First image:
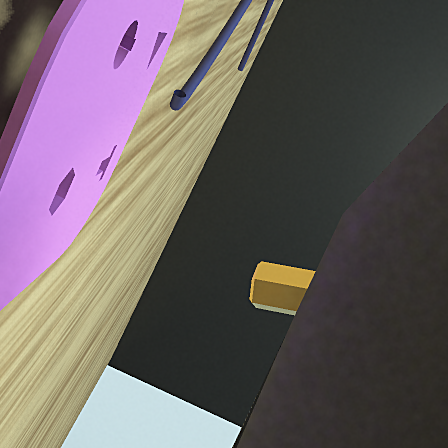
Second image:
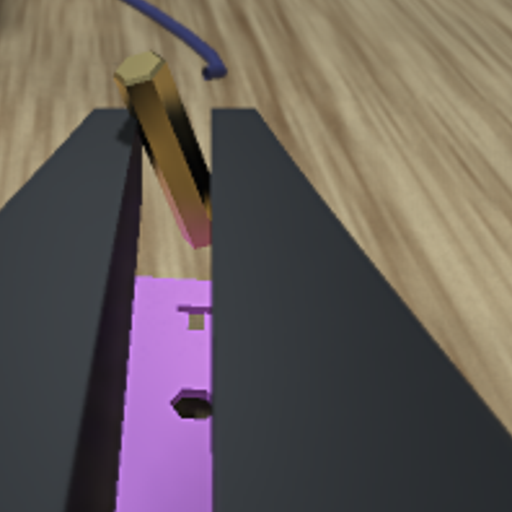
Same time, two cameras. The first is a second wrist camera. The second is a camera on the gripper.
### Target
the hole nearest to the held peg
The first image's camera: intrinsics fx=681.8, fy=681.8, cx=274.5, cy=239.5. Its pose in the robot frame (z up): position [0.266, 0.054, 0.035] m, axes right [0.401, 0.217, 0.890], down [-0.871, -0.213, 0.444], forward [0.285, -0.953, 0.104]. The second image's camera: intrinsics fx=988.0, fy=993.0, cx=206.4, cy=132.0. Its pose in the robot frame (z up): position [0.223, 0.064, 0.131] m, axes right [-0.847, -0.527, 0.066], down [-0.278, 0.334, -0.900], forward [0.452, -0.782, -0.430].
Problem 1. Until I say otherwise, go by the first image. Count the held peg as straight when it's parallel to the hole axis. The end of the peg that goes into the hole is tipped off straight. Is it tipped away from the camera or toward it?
away
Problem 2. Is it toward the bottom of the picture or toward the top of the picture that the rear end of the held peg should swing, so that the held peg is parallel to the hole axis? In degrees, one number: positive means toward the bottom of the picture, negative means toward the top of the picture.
15.0
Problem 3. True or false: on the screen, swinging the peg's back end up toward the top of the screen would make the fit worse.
True
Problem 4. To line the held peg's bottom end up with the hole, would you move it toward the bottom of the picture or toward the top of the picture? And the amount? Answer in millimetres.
0 mm
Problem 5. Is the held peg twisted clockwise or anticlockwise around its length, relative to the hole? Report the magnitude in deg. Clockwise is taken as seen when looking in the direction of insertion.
anticlockwise, 0.5°
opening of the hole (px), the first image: (62, 191)
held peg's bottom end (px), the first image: (255, 284)
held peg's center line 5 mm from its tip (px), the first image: (284, 289)
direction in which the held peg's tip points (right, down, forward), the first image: [-0.97, -0.17, 0.20]
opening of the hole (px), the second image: (194, 403)
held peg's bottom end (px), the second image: (207, 233)
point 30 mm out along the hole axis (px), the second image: (205, 259)
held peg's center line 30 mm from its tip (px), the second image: (148, 89)
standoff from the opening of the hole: 34 mm
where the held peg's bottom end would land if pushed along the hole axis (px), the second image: (194, 399)
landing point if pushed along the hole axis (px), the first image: (64, 190)
